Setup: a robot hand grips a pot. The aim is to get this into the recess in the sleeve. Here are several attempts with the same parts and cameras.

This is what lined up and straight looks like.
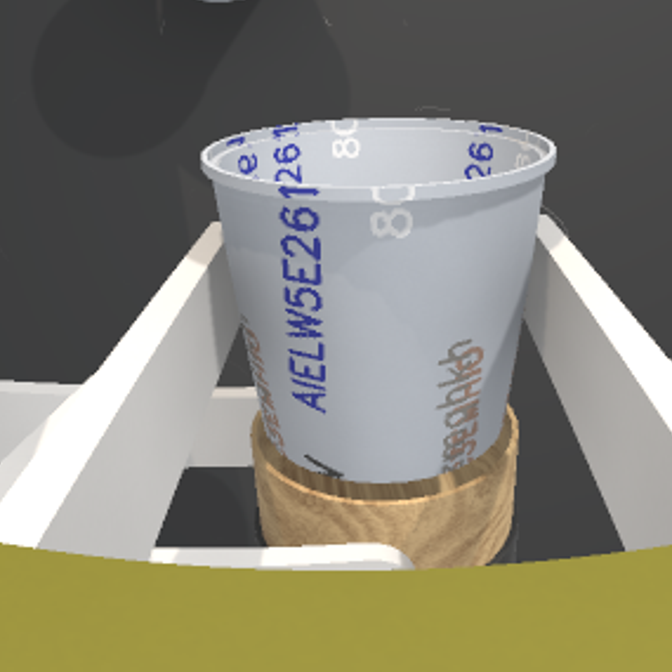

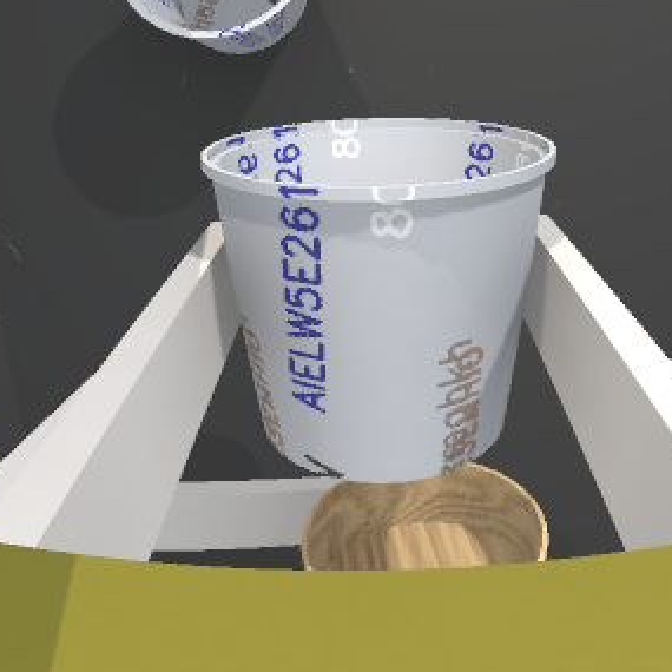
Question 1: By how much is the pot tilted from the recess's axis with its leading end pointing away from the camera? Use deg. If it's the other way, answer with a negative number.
-5

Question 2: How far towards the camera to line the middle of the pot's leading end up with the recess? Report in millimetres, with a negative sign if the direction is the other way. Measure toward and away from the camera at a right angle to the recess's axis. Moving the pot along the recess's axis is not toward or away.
+4

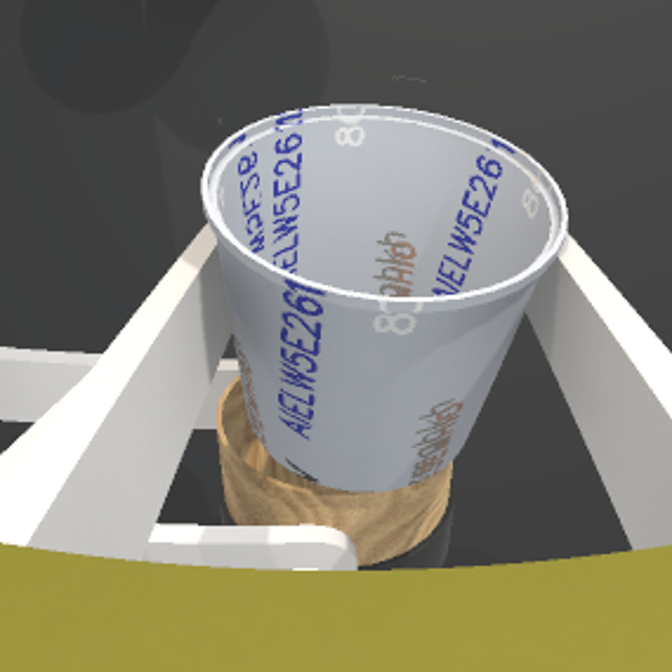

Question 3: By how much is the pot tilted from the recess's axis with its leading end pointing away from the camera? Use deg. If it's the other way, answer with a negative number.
+9

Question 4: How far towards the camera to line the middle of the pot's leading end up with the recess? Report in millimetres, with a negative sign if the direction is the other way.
-5

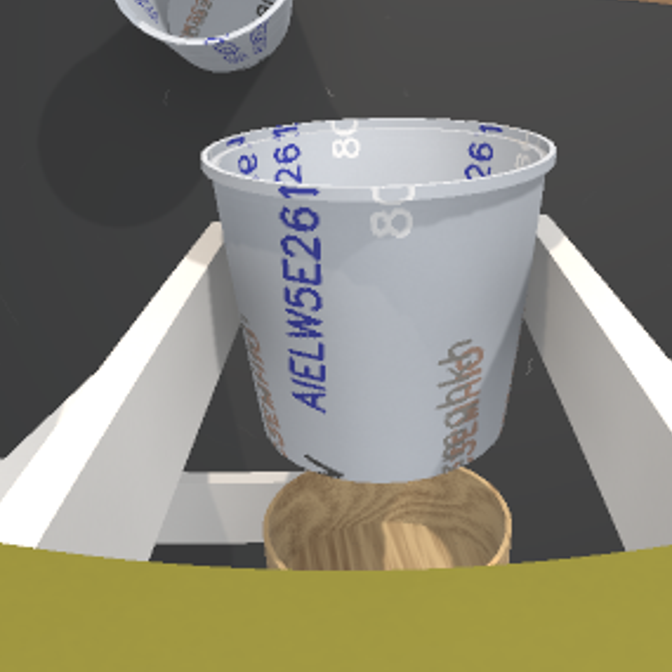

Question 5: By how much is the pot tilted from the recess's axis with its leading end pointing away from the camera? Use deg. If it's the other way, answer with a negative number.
0

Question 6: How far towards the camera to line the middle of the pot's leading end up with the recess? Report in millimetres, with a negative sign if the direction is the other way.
0

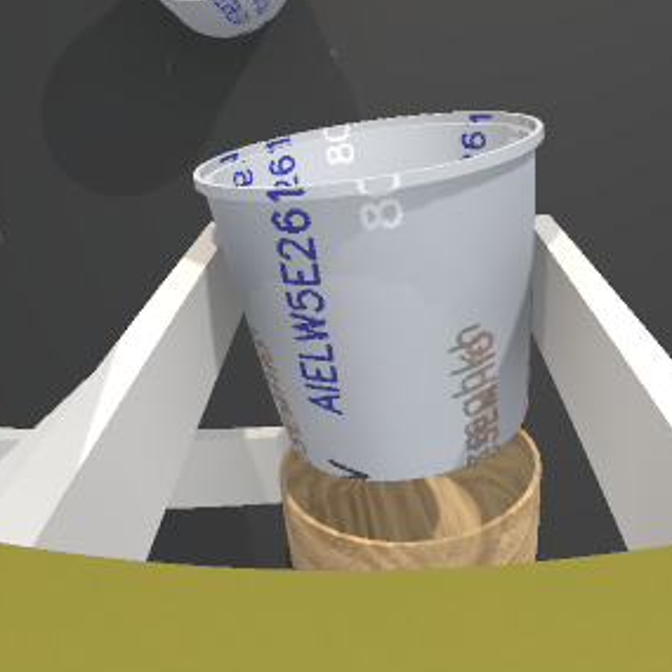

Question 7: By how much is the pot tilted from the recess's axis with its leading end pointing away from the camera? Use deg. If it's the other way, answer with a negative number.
-1

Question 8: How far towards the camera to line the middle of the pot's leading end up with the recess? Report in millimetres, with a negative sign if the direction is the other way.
0

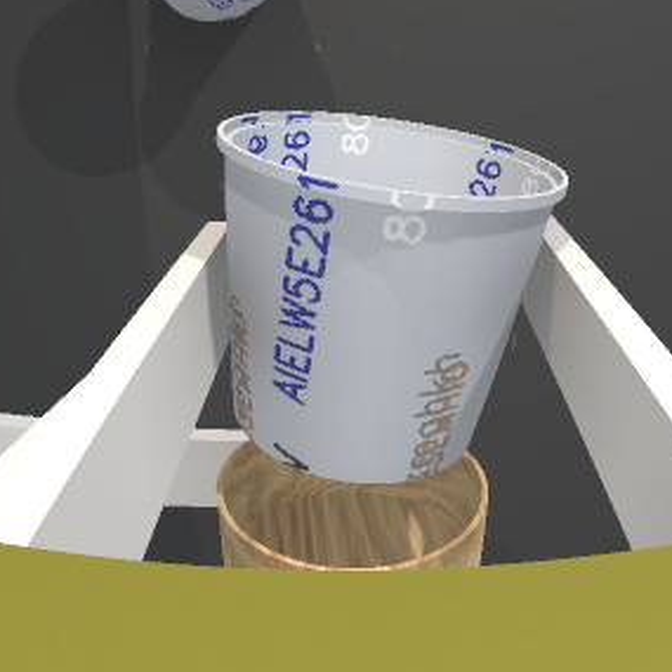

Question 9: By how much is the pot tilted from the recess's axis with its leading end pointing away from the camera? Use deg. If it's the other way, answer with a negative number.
0

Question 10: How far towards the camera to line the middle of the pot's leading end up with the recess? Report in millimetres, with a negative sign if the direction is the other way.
+8

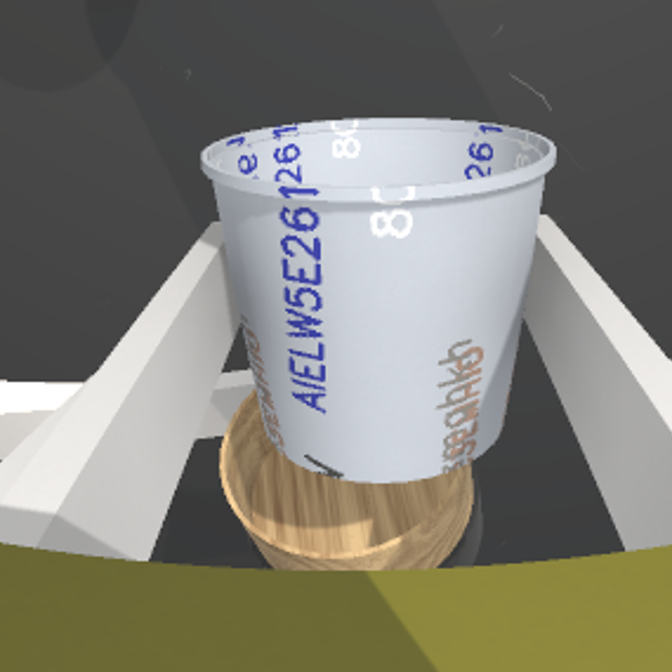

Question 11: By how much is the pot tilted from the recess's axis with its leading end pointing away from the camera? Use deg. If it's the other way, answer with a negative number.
-22

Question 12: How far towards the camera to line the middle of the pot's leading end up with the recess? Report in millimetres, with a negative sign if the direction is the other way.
-3

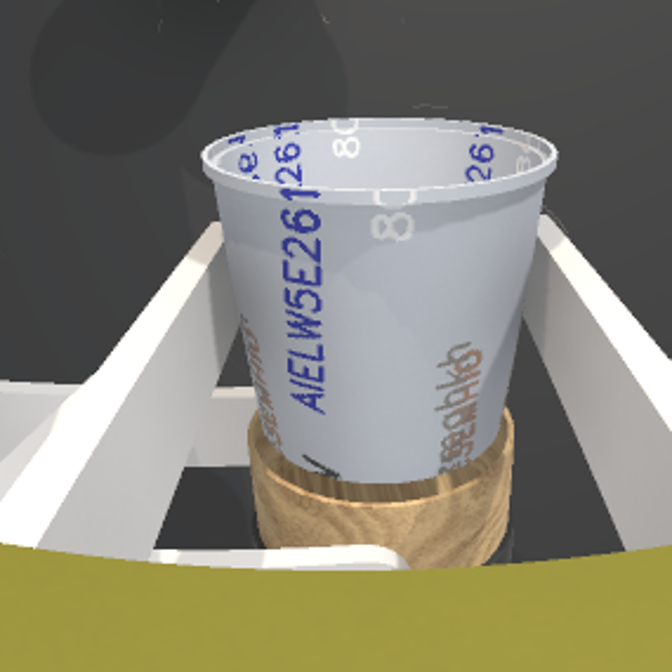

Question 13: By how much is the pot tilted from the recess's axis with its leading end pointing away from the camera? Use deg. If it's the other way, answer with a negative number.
0

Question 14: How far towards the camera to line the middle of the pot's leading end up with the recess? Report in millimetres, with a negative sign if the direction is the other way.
0
